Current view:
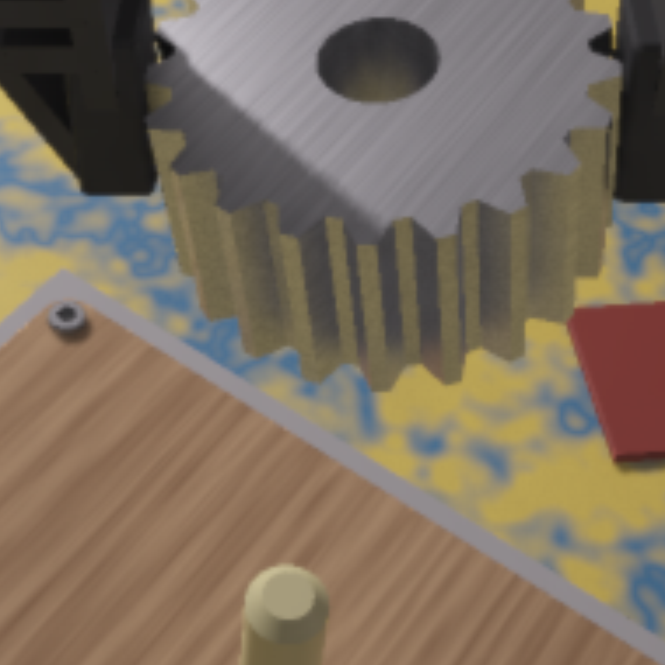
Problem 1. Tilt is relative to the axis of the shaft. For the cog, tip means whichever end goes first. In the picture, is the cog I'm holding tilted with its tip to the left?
No

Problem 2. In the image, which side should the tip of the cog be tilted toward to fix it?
Left

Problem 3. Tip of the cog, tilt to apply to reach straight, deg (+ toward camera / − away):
4°

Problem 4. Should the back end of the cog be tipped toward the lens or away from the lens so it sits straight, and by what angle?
Away from the lens, 4°

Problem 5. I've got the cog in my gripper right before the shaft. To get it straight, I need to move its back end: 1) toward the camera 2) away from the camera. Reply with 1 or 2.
2

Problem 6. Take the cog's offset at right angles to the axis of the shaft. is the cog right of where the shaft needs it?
yes

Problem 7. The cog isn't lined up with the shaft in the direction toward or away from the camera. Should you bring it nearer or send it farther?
Nearer

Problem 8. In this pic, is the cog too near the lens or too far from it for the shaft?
Too far

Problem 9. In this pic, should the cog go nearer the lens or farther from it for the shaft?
Nearer
